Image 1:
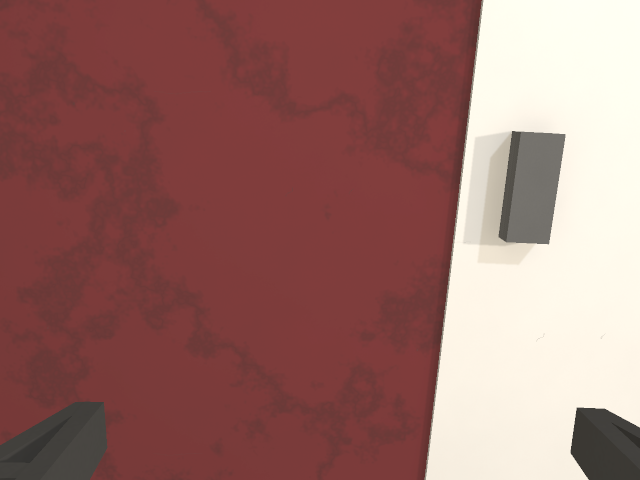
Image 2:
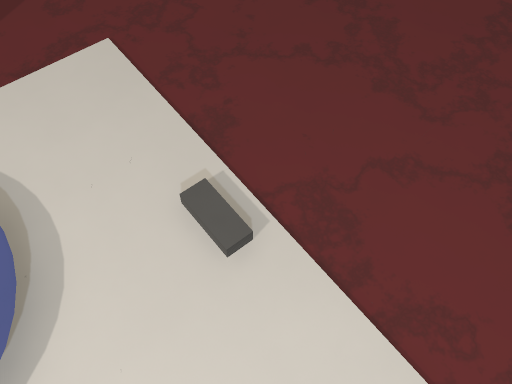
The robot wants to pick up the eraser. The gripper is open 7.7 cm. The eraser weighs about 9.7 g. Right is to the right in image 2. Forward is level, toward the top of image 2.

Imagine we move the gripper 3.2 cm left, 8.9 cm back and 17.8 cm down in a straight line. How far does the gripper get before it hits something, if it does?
All the way
